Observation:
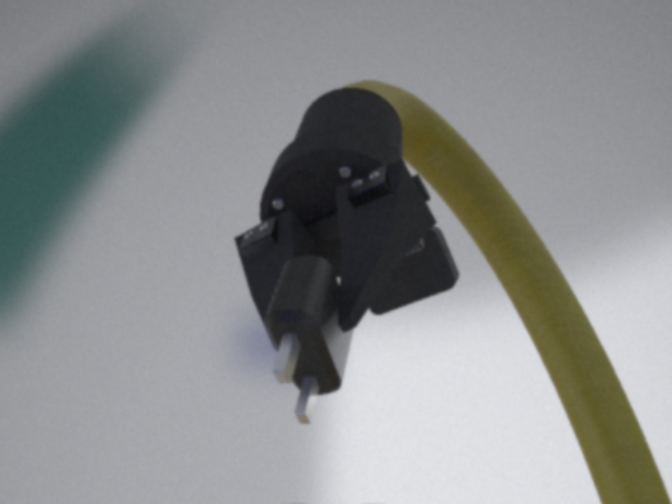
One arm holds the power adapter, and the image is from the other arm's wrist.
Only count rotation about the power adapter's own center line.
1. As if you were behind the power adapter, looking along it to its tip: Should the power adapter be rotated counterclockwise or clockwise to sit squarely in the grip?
Clockwise

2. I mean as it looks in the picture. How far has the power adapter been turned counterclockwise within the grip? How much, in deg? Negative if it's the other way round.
-15.4
